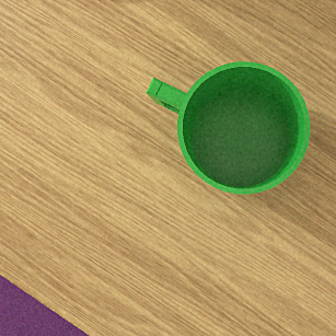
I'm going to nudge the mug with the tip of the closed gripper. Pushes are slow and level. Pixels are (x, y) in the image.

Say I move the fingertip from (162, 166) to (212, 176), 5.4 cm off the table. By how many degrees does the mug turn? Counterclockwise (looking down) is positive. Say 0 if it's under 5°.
24
